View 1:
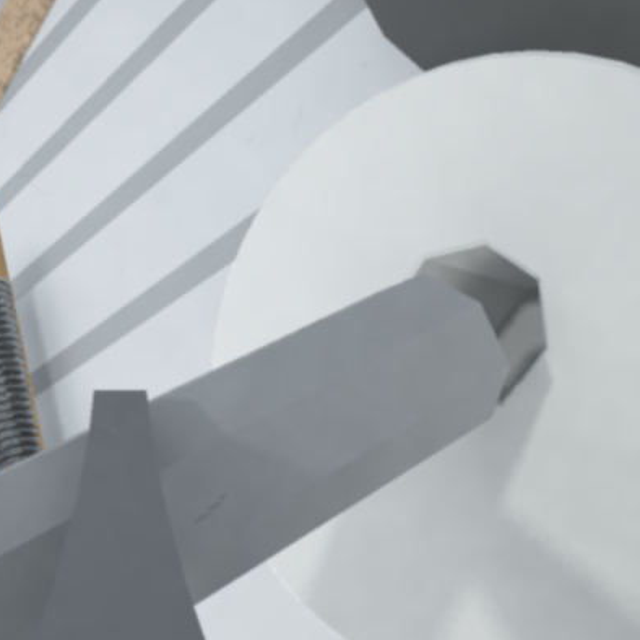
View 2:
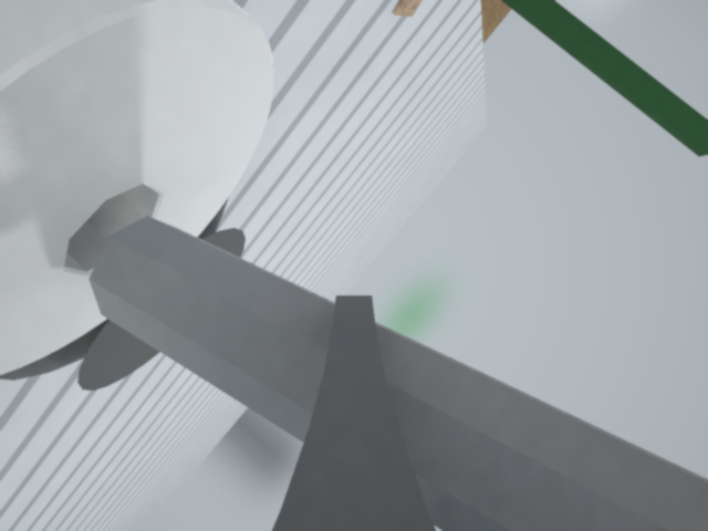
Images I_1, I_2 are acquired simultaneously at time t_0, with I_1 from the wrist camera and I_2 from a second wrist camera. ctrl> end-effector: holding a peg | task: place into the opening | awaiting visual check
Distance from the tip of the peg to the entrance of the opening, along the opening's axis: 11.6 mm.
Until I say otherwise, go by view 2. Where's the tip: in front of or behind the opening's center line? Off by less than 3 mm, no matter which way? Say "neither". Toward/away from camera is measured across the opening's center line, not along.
in front
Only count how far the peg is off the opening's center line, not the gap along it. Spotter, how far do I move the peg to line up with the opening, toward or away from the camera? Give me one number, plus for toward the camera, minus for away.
-4.6 mm
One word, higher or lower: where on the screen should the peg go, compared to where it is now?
higher
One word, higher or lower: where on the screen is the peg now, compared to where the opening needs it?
lower
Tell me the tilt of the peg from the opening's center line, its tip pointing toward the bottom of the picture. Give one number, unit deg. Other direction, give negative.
10
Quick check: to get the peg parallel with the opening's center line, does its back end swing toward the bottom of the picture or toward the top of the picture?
down
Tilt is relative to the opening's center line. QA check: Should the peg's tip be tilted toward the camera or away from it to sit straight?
The tip should be tilted 26° toward the camera.
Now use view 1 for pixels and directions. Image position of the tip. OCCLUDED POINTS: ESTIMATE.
(433, 352)
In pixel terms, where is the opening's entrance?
(460, 326)
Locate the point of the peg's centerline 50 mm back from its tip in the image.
(138, 513)
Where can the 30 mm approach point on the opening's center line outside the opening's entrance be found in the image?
(343, 303)
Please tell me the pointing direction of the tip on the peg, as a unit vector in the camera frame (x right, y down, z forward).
[0.81, -0.35, 0.46]
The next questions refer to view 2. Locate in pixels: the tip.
(140, 269)
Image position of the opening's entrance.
(116, 230)
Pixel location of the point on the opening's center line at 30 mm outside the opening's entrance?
(218, 325)
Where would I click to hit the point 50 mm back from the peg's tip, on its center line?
(341, 379)
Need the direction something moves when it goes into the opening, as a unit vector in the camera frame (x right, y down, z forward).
[-0.75, -0.66, 0.11]
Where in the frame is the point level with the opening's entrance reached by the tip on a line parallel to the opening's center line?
(100, 231)
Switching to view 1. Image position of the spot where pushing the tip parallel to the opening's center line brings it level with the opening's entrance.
(473, 358)
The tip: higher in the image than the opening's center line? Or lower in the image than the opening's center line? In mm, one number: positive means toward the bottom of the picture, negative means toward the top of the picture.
4.2
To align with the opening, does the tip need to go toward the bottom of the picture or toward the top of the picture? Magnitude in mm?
up, 4.2 mm
